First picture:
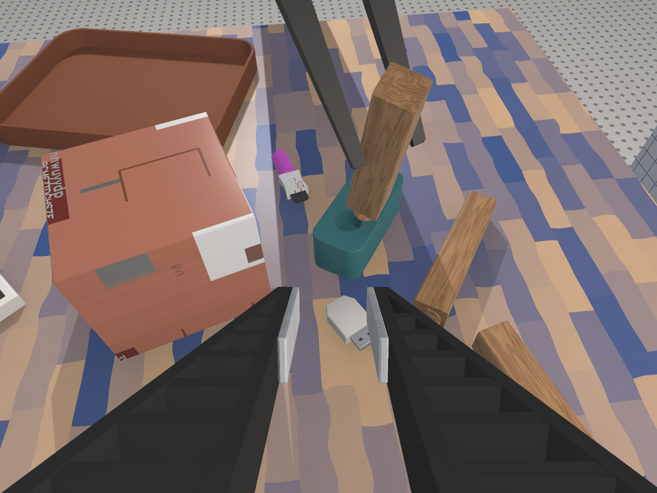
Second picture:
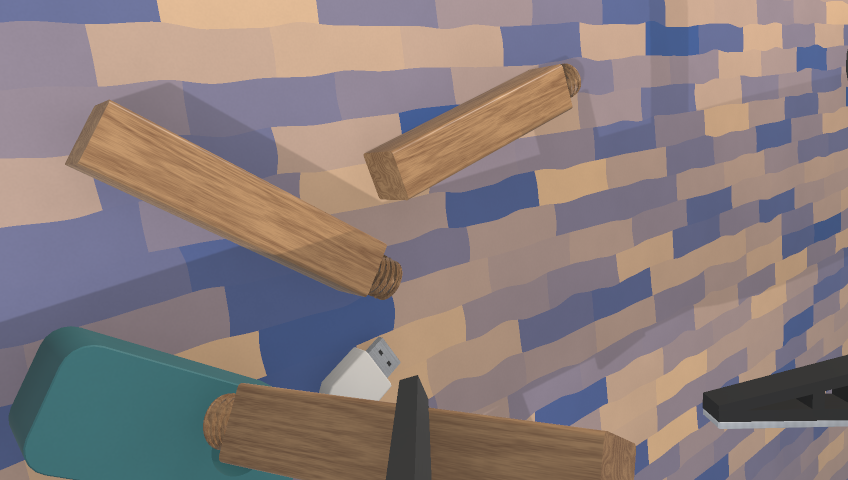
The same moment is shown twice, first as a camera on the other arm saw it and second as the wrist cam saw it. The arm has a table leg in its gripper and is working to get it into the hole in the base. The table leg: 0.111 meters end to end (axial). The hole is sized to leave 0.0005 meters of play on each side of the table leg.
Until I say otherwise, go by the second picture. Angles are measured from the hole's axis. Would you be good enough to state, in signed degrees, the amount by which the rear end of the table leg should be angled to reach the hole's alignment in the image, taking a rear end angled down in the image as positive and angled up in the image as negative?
+5°

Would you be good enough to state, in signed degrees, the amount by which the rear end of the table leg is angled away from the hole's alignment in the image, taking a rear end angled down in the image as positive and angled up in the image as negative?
-5°

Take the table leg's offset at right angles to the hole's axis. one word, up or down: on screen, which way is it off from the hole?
up

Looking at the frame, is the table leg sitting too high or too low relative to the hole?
Too high

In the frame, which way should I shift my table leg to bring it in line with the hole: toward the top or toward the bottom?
bottom

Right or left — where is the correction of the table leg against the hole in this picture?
Right

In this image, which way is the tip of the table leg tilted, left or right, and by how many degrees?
Left, 17 degrees

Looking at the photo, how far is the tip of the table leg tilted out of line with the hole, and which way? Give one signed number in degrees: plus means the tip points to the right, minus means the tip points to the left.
-17°
